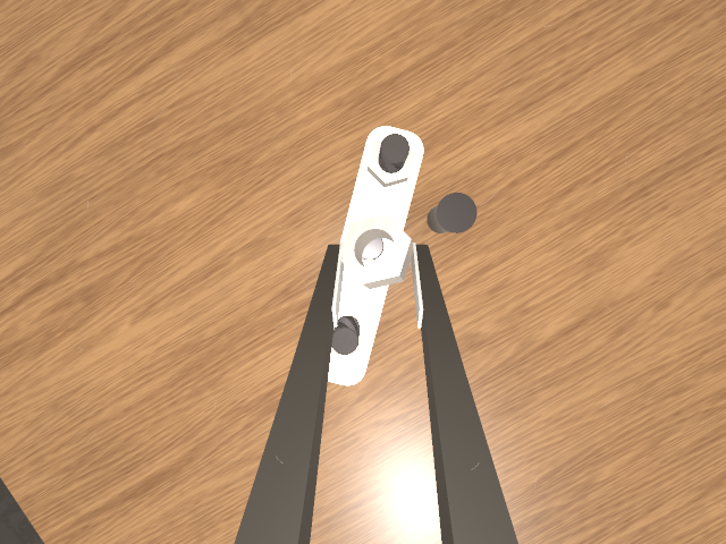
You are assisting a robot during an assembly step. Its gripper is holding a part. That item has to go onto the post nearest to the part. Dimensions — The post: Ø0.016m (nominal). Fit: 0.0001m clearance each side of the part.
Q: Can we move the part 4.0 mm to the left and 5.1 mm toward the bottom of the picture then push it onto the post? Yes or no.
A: No. That move goes the wrong way. Tilt the part's tail end 13° to the right and 14° toward the bottom of the picture, pivoting on its leading end. Shift the part 4.0 mm to the left and 5.1 mm toward the top of the picture. Then push it straight on.
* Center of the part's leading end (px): (380, 256)
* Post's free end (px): (369, 246)
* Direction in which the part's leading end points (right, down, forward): [0.24, 0.19, 0.95]
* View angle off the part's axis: 17°
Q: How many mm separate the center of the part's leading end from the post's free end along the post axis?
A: Can't tell exactly when looking along the axis: about 35 to 56 mm. A side view would help.
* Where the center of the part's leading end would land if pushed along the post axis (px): (377, 255)
